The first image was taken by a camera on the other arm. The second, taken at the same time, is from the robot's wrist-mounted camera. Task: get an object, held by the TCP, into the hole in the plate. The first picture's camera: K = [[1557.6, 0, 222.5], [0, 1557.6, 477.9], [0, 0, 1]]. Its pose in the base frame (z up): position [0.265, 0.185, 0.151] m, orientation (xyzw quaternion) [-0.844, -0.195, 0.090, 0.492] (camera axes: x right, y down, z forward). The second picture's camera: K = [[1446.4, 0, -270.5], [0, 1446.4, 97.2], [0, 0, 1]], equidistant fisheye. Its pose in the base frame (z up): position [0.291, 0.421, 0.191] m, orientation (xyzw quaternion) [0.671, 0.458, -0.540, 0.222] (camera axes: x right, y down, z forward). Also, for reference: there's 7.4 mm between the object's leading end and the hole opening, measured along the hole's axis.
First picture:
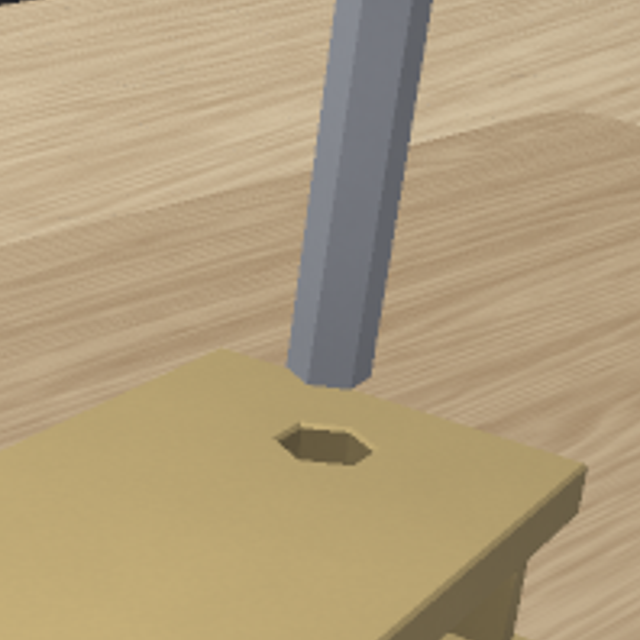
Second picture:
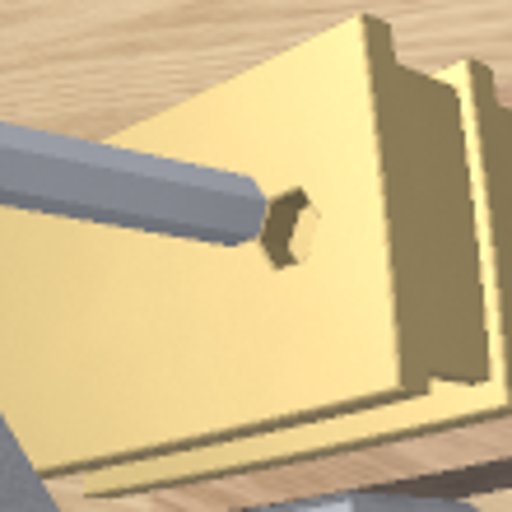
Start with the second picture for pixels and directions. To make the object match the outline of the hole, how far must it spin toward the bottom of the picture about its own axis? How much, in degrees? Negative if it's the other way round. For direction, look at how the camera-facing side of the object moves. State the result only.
1

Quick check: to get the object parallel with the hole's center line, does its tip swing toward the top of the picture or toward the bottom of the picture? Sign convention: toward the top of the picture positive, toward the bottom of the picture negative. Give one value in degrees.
-3

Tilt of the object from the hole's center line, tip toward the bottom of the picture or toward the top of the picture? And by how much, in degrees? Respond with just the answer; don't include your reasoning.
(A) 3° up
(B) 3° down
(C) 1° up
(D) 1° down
A

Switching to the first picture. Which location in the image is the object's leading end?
(328, 371)

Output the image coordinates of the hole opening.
(326, 443)

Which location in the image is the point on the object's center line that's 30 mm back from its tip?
(375, 60)

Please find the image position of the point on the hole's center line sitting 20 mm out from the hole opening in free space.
(351, 248)

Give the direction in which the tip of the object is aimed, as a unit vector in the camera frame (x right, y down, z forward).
[-0.10, 0.88, 0.47]

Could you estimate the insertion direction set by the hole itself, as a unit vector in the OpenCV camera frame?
[-0.09, 0.90, 0.43]

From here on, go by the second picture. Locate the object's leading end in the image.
(242, 211)

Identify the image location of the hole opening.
(286, 229)

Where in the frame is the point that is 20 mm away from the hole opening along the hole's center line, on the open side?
(162, 196)

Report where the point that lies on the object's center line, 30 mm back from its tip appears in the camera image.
(32, 170)

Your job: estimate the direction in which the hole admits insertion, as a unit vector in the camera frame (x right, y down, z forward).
[0.89, 0.23, 0.39]

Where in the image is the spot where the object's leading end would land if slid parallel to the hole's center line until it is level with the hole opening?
(286, 223)

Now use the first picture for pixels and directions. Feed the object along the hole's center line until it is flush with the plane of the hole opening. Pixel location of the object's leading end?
(319, 441)
